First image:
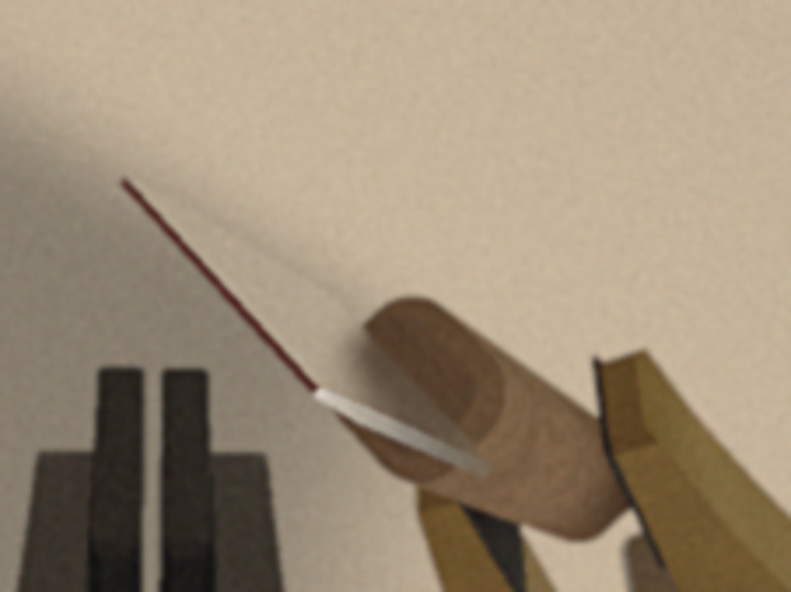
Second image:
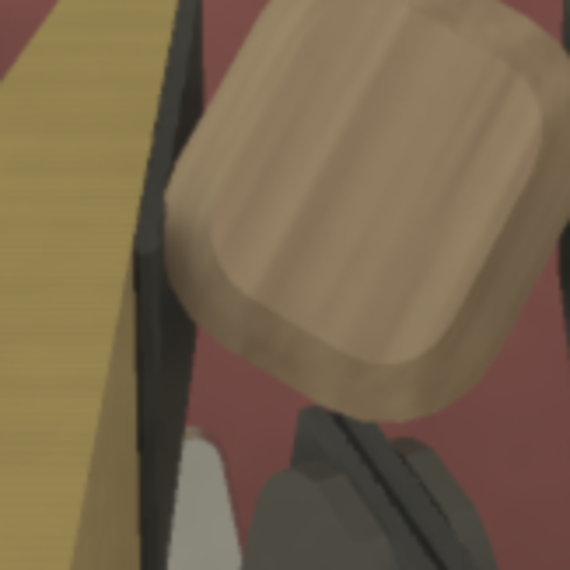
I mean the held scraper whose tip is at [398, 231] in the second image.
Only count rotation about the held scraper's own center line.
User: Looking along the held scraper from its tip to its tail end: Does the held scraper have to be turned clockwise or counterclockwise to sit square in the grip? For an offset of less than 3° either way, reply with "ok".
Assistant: Clockwise

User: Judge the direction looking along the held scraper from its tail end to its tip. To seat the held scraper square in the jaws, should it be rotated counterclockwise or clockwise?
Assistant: Counterclockwise

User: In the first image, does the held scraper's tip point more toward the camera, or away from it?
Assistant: Toward

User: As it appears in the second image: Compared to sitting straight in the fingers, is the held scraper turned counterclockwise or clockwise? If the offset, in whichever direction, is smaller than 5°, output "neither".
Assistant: Clockwise

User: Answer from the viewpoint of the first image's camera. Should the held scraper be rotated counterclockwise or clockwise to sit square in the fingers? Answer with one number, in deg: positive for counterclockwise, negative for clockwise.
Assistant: -29
